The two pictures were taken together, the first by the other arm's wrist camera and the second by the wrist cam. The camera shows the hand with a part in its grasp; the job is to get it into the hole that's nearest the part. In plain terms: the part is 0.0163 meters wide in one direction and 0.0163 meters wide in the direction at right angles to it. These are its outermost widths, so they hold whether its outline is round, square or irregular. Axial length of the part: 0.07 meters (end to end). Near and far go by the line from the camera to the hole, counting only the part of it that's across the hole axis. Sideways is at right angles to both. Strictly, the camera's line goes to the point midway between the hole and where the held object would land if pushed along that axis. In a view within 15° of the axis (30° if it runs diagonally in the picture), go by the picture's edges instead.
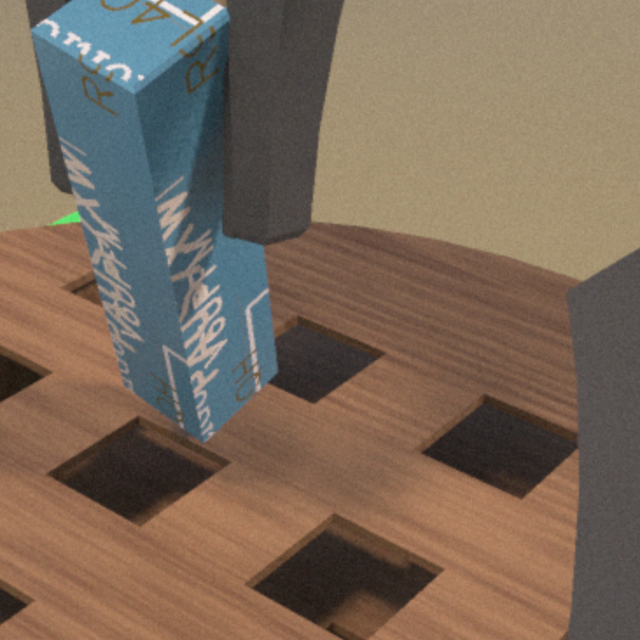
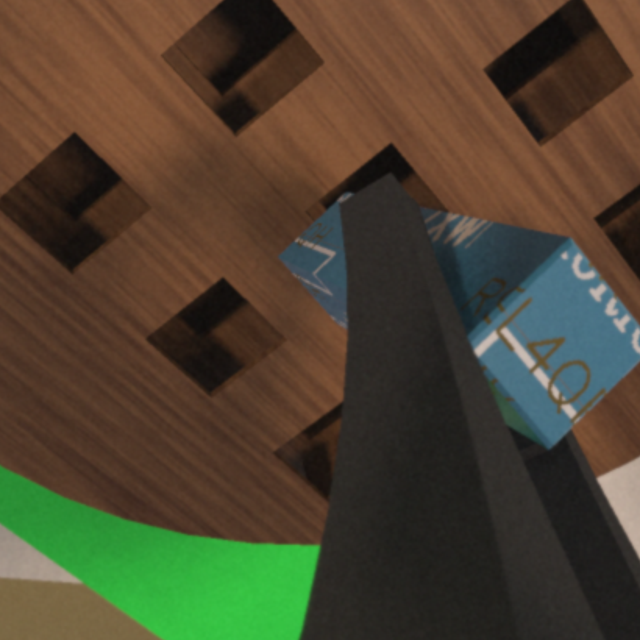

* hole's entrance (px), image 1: (139, 468)
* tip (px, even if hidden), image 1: (201, 381)
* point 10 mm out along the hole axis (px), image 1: (134, 414)
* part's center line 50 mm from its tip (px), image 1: (157, 147)
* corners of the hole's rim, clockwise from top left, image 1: (45, 474), (139, 415), (232, 461), (140, 527)
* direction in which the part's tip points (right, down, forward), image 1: [0.02, 0.58, 0.81]
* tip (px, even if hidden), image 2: (340, 258)
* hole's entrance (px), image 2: (379, 213)
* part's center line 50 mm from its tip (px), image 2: (472, 310)
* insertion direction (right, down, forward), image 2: [-0.10, -0.47, 0.88]
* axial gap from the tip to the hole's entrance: 14 mm
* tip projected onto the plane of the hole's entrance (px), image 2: (324, 223)
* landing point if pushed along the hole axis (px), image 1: (205, 454)

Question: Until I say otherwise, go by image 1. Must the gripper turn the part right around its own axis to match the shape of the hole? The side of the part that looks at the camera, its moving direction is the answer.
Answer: yes

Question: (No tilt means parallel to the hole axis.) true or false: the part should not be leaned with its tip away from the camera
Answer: true

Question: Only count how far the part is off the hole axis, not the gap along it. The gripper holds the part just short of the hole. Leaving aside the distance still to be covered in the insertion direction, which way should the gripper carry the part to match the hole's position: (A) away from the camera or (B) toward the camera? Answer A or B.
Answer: B

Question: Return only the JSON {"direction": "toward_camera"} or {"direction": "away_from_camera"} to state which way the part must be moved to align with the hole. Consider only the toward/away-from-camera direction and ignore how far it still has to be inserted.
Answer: {"direction": "toward_camera"}
